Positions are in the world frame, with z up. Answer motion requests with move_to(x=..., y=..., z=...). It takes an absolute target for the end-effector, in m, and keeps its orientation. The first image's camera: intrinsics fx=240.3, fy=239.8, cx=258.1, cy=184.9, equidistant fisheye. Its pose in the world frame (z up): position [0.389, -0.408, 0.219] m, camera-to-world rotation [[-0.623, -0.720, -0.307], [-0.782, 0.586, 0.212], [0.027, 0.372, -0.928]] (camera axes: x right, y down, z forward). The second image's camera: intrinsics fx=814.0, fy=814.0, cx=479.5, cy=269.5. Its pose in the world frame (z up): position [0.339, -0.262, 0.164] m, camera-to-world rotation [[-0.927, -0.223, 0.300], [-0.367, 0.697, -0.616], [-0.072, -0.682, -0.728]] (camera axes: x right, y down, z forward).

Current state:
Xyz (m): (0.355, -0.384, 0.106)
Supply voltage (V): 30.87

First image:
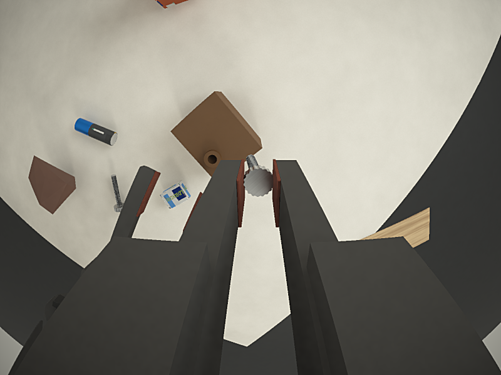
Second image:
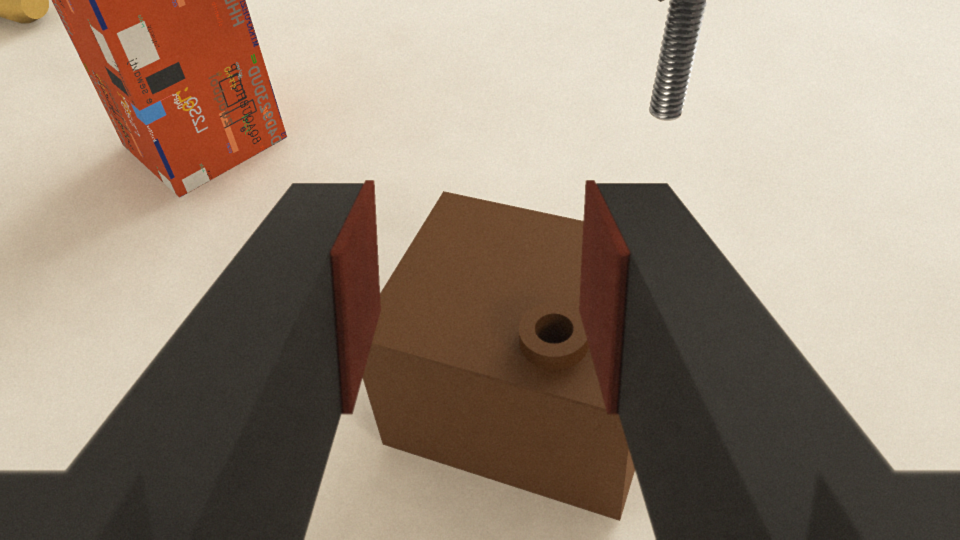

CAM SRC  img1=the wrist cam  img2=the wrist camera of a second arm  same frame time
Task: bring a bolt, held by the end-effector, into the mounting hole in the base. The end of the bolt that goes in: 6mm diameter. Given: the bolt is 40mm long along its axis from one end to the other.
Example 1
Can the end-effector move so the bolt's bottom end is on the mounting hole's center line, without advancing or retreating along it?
move_to(x=0.367, y=-0.356, z=0.106)

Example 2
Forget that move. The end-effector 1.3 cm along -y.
move_to(x=0.355, y=-0.397, z=0.106)
